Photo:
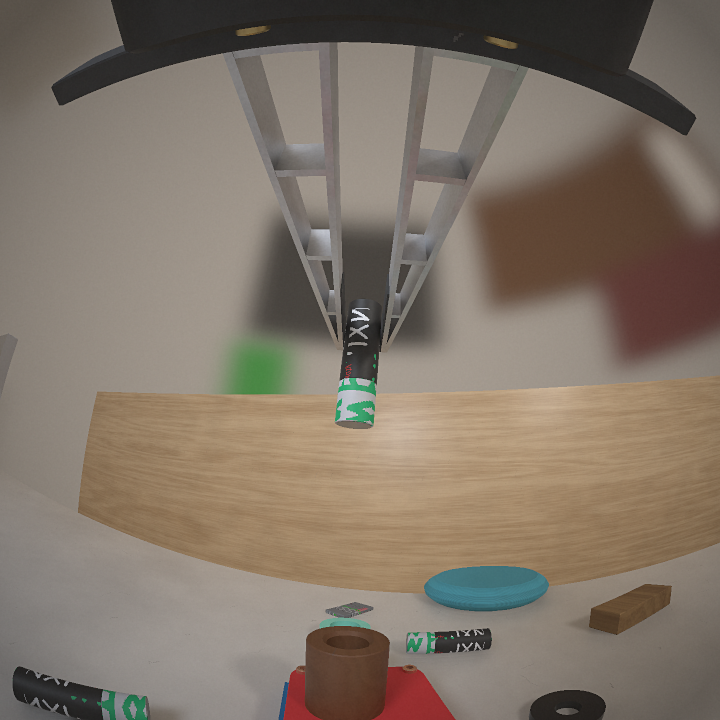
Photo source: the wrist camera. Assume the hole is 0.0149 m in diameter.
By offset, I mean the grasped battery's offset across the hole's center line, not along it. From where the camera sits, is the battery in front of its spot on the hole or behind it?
behind
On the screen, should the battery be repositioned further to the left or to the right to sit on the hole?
It should be repositioned further to the right.
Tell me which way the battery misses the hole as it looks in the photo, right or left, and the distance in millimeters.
Left, 2 millimeters
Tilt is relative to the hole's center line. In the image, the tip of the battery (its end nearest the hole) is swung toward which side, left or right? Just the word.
left
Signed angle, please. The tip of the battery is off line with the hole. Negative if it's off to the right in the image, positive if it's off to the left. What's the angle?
2°
